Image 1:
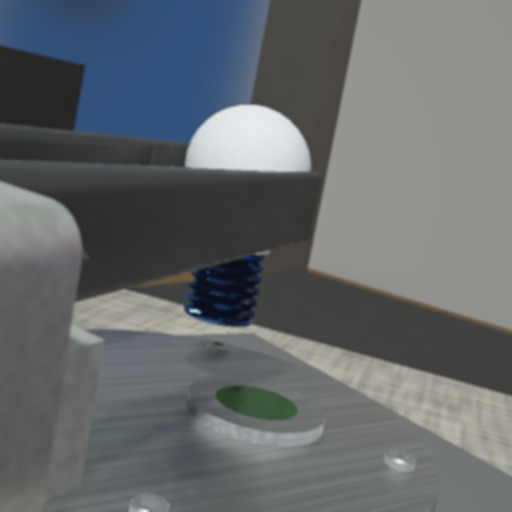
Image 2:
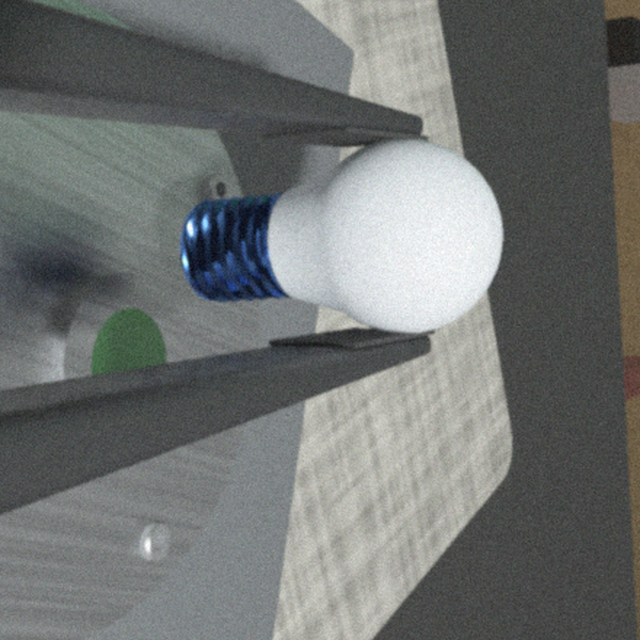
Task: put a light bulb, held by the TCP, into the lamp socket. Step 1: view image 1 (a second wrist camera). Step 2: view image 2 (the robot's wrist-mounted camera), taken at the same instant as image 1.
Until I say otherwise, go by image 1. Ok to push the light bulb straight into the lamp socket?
Not yet. Swing the light bulb's back end 3 degrees closer to the camera, pivoting on its leading end. Shift the light bulb 12.1 mm right and 14.1 mm closer to the camera. Then guide it straight in.
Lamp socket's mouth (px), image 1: (256, 402)
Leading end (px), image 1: (217, 318)
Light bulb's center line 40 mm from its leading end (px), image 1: (251, 148)
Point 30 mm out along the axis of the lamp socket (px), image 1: (283, 265)
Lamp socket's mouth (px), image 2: (130, 363)
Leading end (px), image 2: (208, 251)
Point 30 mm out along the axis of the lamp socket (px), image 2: (281, 364)
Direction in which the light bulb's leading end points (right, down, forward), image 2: [-0.88, 0.08, 0.47]
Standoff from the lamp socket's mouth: 12.4 mm
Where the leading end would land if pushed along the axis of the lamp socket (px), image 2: (150, 254)
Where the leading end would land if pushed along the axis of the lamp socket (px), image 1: (208, 369)
